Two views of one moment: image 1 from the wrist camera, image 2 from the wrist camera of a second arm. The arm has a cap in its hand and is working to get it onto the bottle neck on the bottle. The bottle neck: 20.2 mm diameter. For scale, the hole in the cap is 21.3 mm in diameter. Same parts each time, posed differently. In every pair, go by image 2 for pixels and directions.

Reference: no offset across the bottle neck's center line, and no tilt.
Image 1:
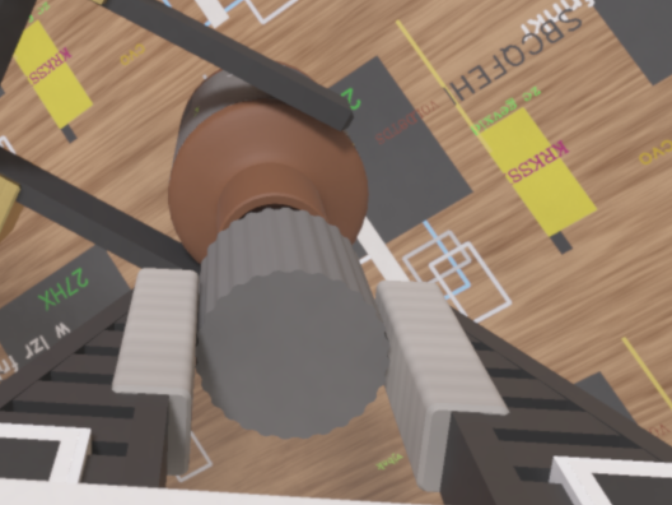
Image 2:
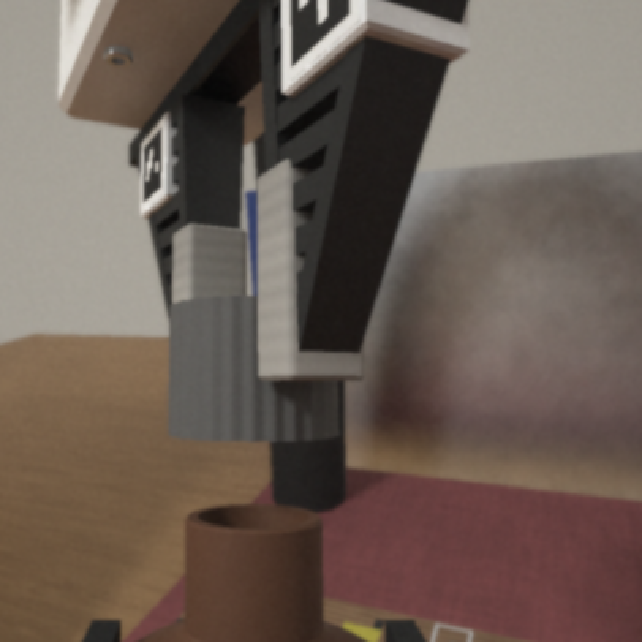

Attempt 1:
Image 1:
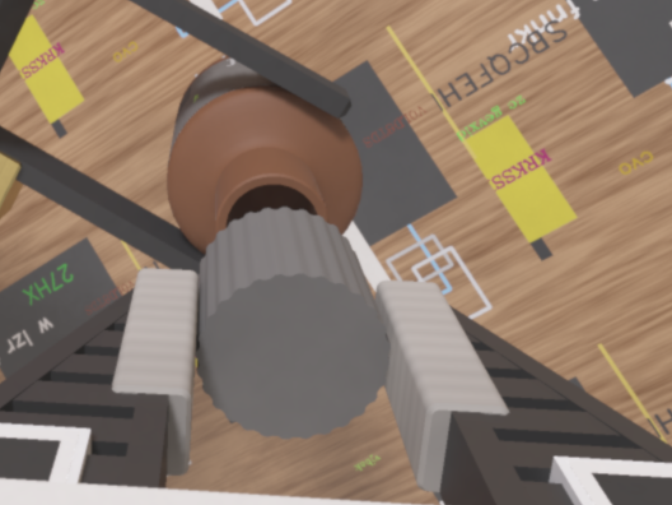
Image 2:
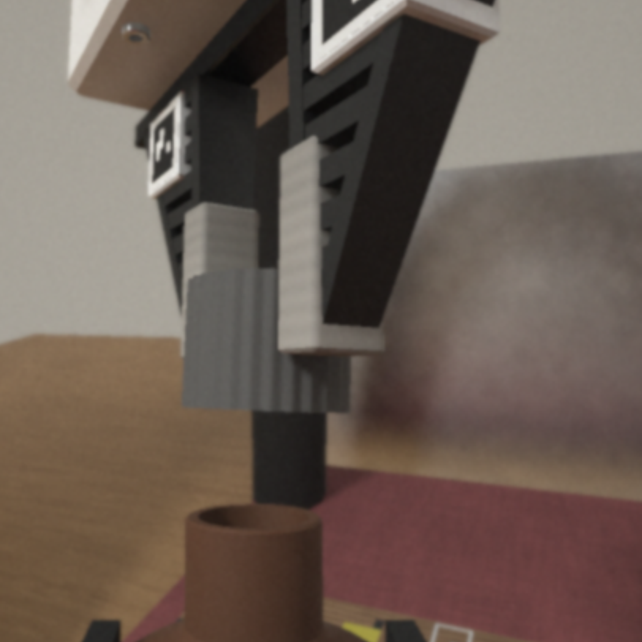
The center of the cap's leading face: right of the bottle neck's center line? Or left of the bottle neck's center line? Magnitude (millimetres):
1.8 mm right

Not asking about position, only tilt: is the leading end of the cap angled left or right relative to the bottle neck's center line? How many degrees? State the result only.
2 degrees left

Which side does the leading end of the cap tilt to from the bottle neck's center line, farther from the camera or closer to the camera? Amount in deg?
2 degrees closer

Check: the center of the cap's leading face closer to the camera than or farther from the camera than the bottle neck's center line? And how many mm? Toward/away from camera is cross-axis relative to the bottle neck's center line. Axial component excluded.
0.9 mm farther
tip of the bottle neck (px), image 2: [253, 515]

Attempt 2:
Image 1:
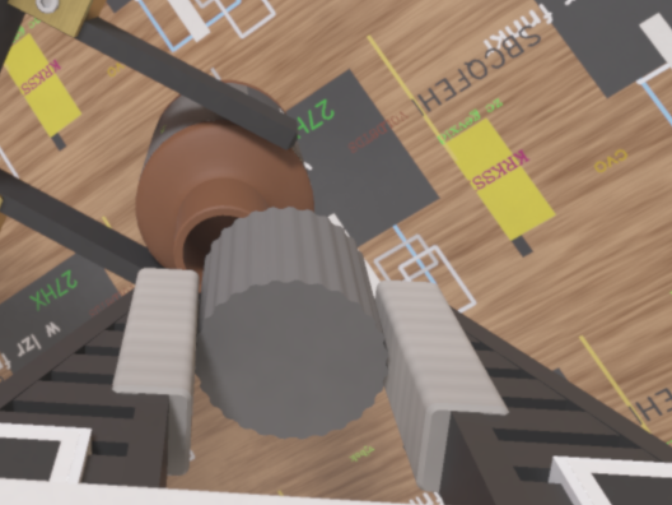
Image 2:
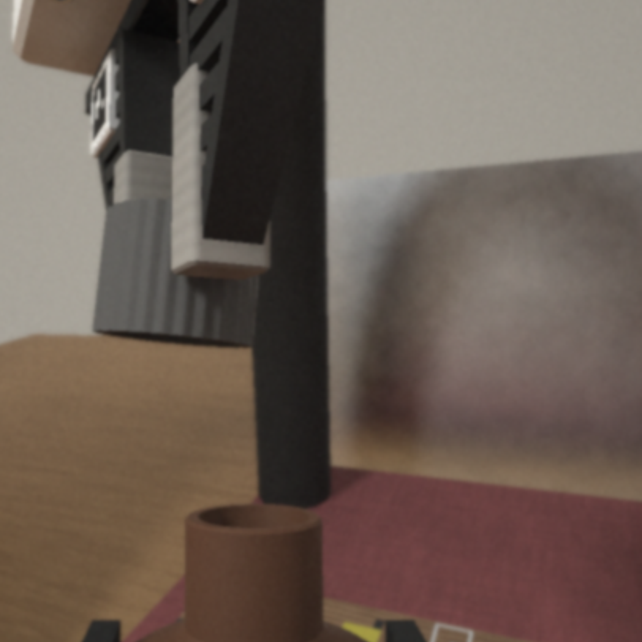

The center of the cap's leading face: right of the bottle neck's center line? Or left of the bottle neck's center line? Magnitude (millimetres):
12.4 mm left

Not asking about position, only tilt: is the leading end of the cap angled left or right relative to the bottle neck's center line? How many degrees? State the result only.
5 degrees left

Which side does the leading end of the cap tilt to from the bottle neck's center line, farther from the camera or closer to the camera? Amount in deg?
0 degrees

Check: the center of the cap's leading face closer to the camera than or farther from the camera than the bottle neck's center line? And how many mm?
4.5 mm farther
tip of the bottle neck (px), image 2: [253, 515]

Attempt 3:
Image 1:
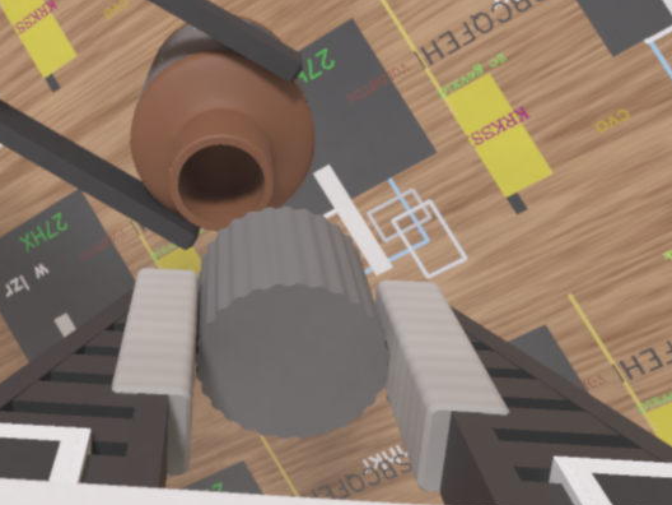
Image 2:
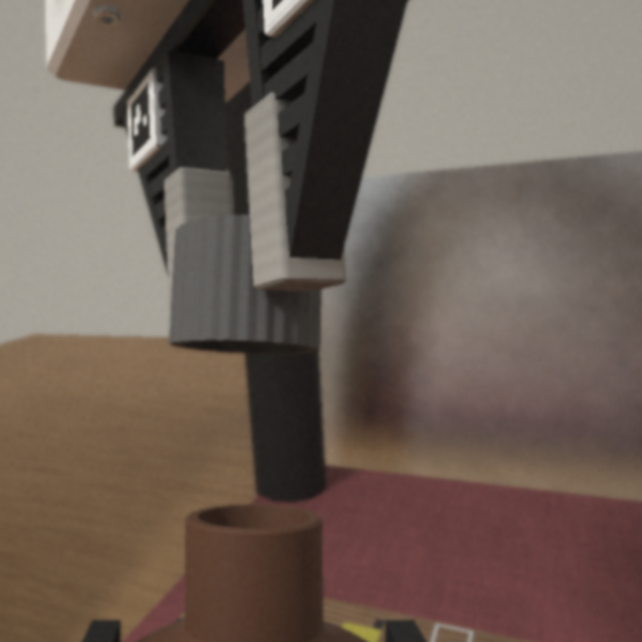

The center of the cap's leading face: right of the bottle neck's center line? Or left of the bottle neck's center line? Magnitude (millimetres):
1.4 mm left

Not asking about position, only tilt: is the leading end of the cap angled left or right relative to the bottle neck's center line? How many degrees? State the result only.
2 degrees left

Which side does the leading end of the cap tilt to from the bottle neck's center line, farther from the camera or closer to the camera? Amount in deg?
2 degrees closer

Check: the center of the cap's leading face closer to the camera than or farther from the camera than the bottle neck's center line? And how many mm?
10.1 mm farther
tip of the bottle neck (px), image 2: [253, 515]

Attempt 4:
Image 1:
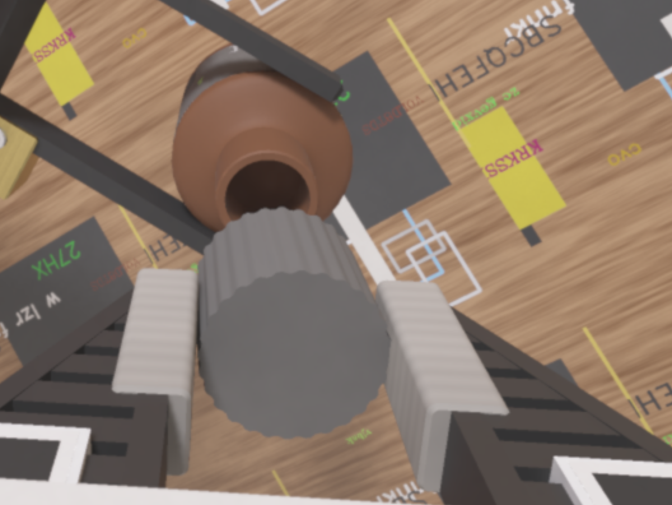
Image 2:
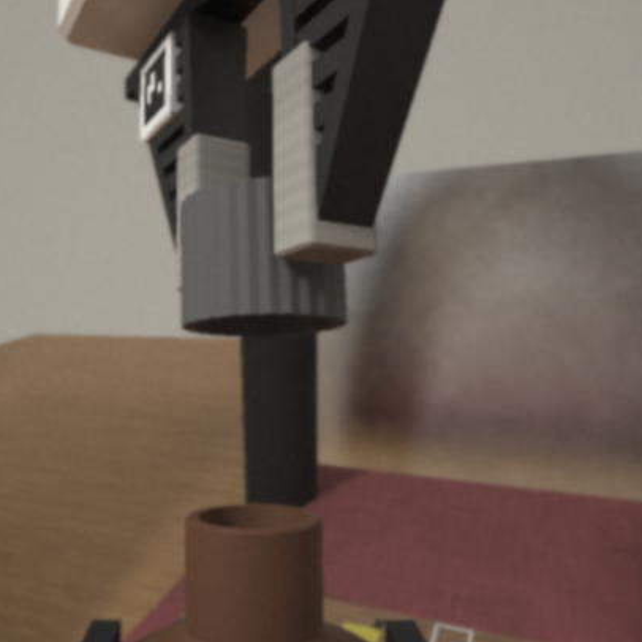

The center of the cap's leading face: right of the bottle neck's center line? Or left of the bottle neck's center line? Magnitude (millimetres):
1.7 mm right

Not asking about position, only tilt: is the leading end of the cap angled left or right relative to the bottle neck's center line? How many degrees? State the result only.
1 degree right

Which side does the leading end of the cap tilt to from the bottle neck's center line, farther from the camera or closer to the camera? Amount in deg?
3 degrees closer

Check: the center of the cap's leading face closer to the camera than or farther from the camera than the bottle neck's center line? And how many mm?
0.8 mm farther
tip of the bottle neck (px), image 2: [253, 515]
